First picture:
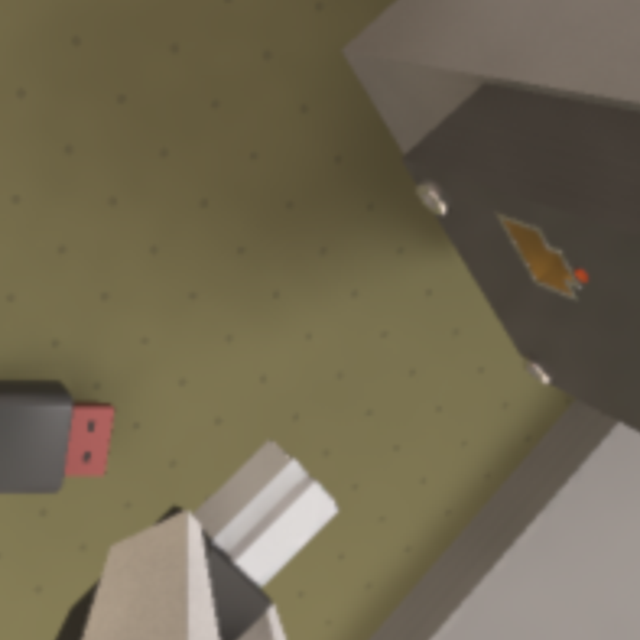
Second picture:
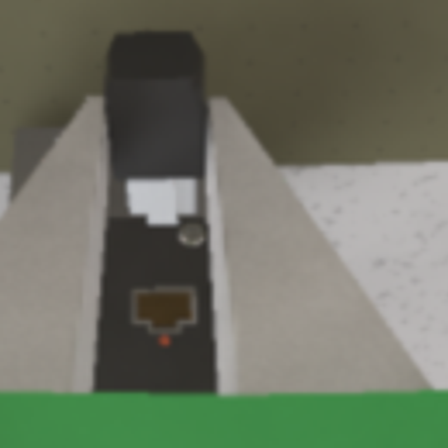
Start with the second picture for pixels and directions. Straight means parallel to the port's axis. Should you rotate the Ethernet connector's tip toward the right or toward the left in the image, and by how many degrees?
Toward the left, 2°
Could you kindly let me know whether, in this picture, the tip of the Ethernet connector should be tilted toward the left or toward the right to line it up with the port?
The tip should be tilted toward the left.
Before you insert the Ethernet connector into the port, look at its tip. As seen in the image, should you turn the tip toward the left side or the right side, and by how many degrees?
The left side, 2 degrees
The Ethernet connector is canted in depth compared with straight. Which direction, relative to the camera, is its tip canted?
Away from the camera
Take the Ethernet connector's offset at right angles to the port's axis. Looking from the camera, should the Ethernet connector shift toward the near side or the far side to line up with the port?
Far side
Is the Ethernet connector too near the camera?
Yes
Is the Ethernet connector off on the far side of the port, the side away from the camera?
No
